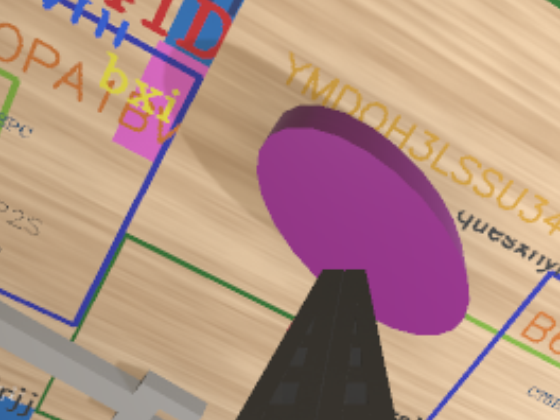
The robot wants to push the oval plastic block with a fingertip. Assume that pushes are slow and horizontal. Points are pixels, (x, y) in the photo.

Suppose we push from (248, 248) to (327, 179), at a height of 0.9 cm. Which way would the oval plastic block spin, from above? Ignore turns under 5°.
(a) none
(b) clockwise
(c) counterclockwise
b
